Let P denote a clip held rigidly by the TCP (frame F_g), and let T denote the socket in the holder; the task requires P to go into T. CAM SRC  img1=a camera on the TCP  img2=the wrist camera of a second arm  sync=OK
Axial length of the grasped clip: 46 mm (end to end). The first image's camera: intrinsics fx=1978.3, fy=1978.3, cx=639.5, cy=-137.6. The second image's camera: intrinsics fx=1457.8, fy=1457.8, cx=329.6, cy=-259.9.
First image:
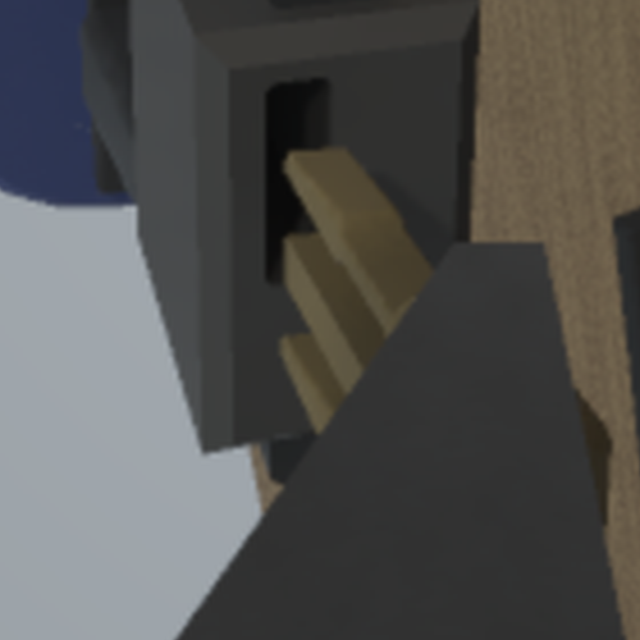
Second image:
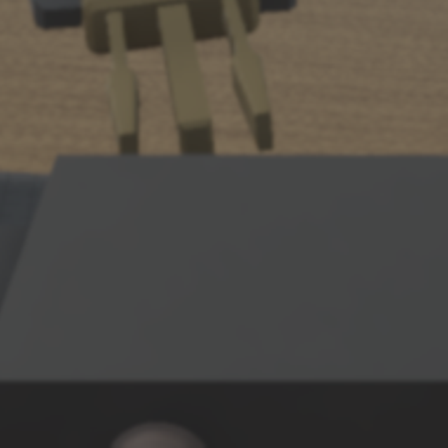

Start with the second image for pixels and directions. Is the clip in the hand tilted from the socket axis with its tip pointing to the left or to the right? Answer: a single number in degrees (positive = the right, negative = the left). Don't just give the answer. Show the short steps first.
Tip at (197, 142)
30 mm back along its center line: (172, 17)
If it were straight, that would be at (219, 16)
The difference has a component of 46.2 px to the left
At about 8.48 px/mm, that's 46.2 / 8.48 = 5.4 mm
Its rear end leans asin(5.4 / 30) = 10° that way, so its tip points to the right
So: 10

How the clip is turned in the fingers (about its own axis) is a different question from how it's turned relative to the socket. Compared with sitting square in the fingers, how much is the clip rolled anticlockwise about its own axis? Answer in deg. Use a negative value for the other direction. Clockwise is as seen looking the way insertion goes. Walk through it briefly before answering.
Across its tip, its midline runs from (120, 154) to (272, 130)
Square in the fingers, that would run from (120, 149) to (273, 135)
So it's rolled about 4° clockwise
So: -4

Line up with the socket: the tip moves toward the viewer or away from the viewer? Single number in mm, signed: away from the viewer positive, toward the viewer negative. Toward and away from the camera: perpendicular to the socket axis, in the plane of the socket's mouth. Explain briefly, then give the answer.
The second image: tip at (197, 142), socket at (199, 213)
The first image: tip at (314, 253), socket at (298, 184)
Let g be the gap along the axis, d the offset away from the second image's camera, and s the offset to the right in the second image
s ≈ -1.3 mm
In the second image it looks 6.5 mm out along the axis: 0.52 g - 0.85 d - 0.01 s = 6.5
In the first image it looks 4.8 mm out along the axis: 0.57 g + 0.14 d + 0.81 s = 4.8
Solving: g = 10.6 mm, d = -1.2 mm
So: 1.2

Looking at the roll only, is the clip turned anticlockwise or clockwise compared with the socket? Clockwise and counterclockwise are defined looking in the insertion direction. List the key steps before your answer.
Across its tip, its midline runs from (120, 154) to (272, 130)
Matched to the socket, that would run from (120, 149) to (273, 135)
So it's rolled about 4° clockwise
So: clockwise

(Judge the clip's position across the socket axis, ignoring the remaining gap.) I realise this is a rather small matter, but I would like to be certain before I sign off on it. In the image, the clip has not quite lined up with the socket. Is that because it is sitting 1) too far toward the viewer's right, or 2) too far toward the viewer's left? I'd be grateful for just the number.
2

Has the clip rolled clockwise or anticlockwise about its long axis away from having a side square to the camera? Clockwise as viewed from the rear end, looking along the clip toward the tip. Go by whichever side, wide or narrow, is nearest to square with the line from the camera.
anticlockwise
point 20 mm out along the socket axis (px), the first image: (369, 346)
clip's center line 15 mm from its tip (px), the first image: (371, 349)
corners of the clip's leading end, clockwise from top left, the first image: (287, 152), (348, 147), (341, 351), (281, 358)
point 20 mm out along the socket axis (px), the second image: (216, 109)
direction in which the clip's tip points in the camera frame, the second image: [0.18, 0.23, -0.96]
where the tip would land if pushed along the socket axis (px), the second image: (187, 199)
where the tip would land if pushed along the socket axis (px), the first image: (280, 173)
